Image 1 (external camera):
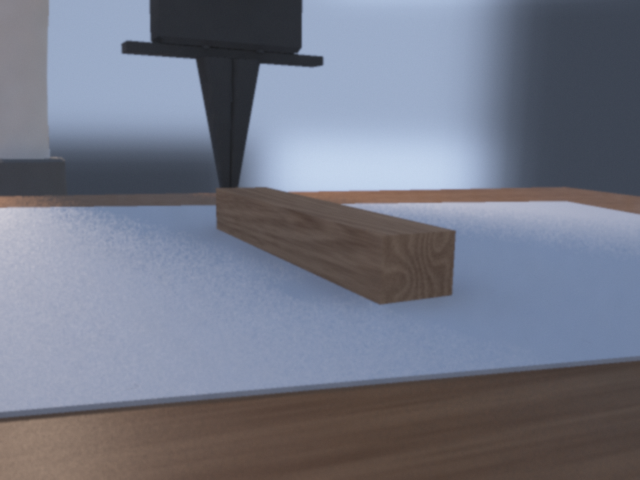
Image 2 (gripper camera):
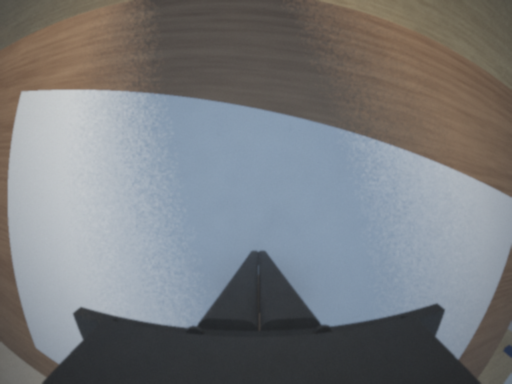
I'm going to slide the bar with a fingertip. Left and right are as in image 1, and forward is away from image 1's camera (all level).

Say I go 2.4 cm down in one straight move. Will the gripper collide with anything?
Yes.
